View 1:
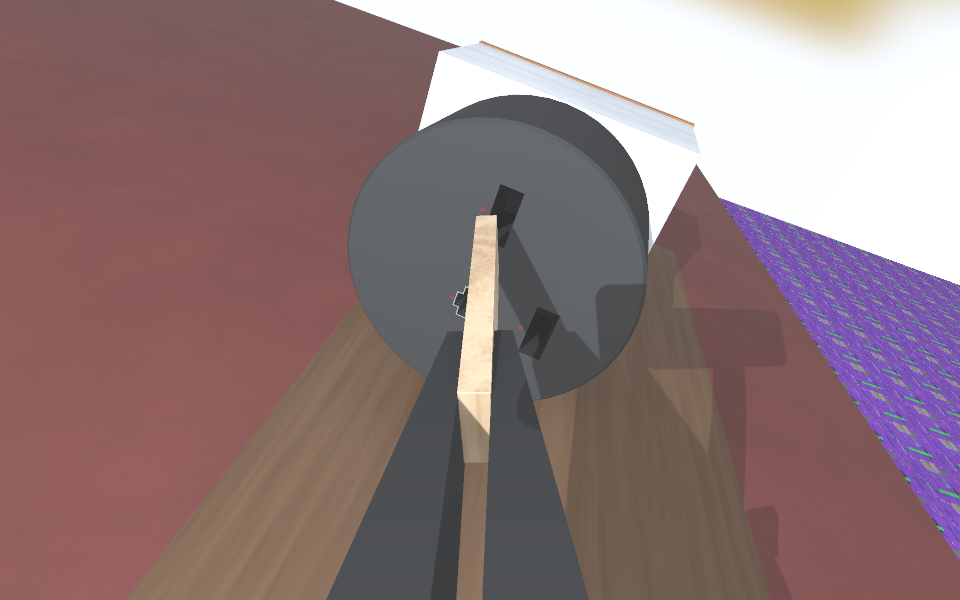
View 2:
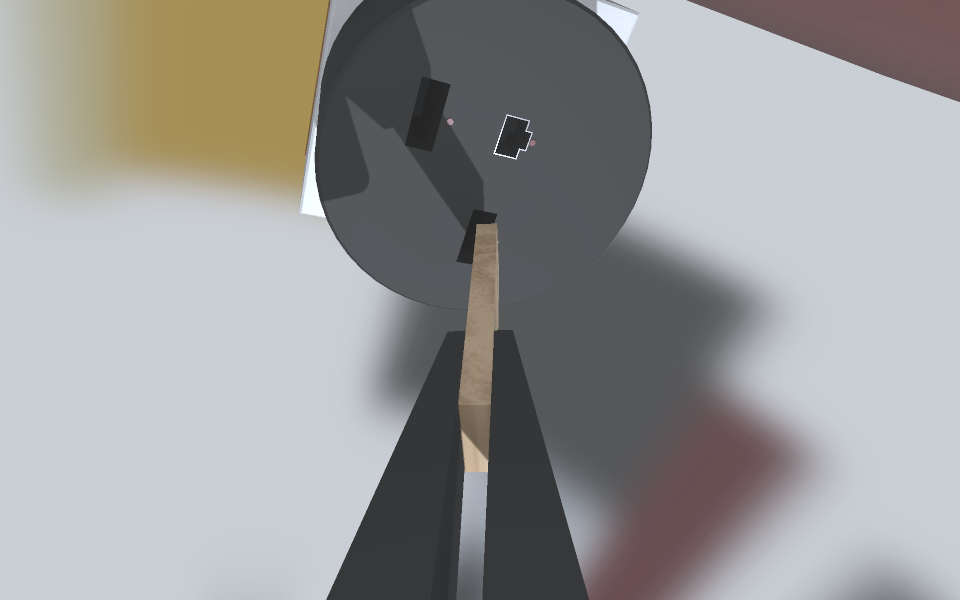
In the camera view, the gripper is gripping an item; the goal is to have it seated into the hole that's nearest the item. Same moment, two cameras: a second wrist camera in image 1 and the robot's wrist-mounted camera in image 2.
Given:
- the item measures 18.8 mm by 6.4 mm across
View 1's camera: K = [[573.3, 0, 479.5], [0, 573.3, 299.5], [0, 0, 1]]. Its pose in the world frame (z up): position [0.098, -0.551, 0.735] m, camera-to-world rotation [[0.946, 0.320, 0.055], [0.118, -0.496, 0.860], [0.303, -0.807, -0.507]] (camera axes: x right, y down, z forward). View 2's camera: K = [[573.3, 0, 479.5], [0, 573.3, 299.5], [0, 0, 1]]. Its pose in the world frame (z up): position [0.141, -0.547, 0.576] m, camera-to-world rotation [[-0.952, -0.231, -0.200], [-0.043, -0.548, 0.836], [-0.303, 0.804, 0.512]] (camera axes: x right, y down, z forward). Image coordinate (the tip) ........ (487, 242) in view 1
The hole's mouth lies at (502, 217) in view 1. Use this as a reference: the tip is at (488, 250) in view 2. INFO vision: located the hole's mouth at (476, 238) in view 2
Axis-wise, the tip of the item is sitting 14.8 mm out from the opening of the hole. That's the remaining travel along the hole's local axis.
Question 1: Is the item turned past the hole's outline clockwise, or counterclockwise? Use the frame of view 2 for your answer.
counterclockwise
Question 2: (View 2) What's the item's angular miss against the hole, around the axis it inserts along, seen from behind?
21 degrees counterclockwise
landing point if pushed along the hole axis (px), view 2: (479, 228)
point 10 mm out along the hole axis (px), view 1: (495, 226)
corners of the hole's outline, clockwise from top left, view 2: (473, 209), (497, 214), (478, 265), (456, 261)
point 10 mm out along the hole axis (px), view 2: (482, 253)
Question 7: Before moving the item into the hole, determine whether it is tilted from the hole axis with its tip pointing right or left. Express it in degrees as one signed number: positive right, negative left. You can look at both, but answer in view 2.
11
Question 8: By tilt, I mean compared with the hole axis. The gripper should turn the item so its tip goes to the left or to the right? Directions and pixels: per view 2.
So the tip goes to the left.
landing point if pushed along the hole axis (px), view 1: (498, 227)
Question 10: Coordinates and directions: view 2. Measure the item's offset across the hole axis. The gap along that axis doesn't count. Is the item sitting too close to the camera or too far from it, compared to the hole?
Too close
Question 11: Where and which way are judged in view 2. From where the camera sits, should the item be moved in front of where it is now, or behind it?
behind
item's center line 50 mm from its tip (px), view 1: (482, 331)
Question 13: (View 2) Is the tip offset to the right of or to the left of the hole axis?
right
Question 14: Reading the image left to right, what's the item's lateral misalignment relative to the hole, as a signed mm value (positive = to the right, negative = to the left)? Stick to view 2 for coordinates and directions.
+2 mm
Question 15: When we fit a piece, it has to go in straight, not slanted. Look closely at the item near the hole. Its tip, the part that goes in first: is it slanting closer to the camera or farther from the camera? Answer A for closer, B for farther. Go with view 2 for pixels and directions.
B
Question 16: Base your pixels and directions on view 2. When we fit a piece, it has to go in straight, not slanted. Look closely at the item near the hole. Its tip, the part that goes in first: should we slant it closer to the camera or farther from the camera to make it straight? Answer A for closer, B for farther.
A
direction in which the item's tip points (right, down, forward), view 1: [0.04, -0.52, 0.85]
